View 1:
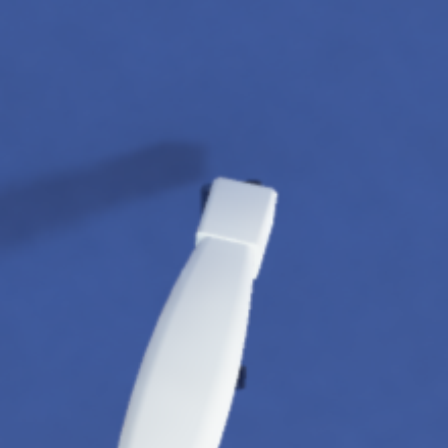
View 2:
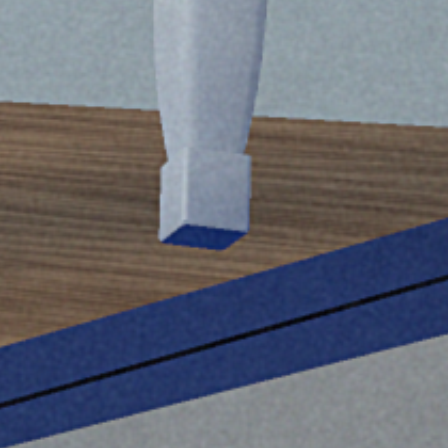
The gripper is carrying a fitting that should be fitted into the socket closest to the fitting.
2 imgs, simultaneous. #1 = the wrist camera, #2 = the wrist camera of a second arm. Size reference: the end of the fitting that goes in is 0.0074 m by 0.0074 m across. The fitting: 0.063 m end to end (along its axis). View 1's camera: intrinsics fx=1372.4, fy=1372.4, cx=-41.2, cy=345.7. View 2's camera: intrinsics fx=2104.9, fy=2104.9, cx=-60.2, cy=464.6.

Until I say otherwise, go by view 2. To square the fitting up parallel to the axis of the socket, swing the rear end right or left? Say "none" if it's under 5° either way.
left

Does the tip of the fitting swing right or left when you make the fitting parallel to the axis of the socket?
right

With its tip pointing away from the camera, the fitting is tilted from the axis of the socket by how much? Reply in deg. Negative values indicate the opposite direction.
-10

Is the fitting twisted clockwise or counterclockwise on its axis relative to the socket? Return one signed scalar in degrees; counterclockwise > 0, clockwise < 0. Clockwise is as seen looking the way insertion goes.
-2

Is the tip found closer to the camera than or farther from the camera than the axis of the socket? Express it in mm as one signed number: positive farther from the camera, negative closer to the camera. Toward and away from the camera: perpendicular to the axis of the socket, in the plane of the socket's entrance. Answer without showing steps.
-11.1

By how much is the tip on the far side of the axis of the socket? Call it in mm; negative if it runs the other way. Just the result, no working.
-11.1
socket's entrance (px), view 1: (230, 200)
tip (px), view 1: (244, 200)
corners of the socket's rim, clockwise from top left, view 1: (201, 184), (262, 179), (259, 215), (200, 220)
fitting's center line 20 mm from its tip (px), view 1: (199, 341)
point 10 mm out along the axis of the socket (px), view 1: (238, 263)
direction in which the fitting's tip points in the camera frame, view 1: [0.34, -0.84, 0.42]
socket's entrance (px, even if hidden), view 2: (185, 345)
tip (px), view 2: (203, 237)
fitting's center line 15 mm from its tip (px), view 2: (207, 99)
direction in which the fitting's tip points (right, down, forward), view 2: [-0.05, 0.98, -0.19]
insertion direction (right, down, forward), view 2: [0.27, 0.96, -0.07]
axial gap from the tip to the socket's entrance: 9.2 mm
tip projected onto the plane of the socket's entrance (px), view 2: (228, 323)
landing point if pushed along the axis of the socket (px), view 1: (236, 139)

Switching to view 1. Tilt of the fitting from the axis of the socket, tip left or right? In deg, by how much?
20° right
